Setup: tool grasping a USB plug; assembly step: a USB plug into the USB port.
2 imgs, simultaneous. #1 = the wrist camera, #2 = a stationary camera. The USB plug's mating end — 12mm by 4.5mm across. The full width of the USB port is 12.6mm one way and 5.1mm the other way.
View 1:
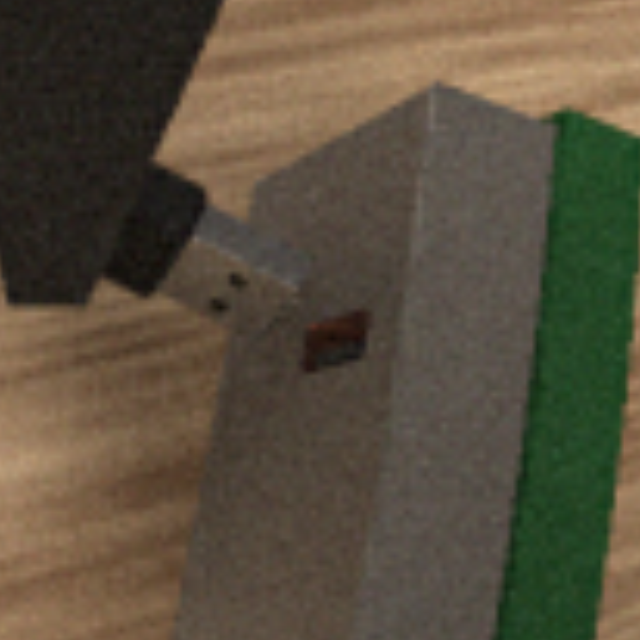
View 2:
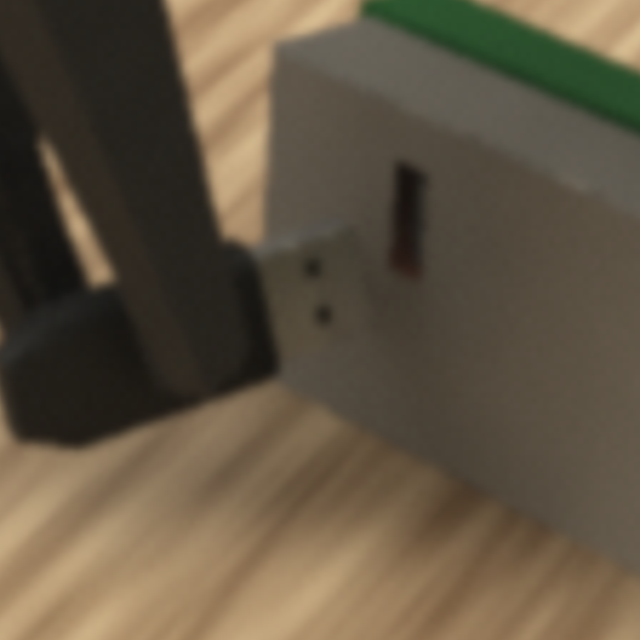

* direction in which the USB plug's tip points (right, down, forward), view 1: [0.89, 0.45, -0.05]

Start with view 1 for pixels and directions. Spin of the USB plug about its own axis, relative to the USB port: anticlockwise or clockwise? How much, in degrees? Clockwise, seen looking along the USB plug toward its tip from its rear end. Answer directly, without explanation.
14° anticlockwise
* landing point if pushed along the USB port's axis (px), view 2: (376, 264)
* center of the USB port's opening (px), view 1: (334, 341)
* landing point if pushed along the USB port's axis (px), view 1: (309, 308)

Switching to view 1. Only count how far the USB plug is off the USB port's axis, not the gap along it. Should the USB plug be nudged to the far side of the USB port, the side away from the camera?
No

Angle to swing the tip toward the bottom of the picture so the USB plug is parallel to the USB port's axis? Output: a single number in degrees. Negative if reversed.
-11

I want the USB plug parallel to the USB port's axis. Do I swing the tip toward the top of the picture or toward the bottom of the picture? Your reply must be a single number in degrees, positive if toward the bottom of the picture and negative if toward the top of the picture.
-11
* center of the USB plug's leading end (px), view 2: (356, 271)
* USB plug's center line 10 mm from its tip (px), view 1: (196, 256)

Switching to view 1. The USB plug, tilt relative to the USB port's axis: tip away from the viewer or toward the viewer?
toward

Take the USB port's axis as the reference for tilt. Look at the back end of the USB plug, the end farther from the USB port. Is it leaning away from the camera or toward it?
Away
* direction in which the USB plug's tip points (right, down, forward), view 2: [0.90, -0.32, 0.30]

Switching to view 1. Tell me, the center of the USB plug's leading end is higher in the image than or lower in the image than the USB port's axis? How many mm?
2.4 mm higher

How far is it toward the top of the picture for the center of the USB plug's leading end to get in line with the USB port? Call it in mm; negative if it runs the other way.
-2.4
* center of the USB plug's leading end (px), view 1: (285, 301)
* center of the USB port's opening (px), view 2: (408, 221)
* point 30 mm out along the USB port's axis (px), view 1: (44, 257)
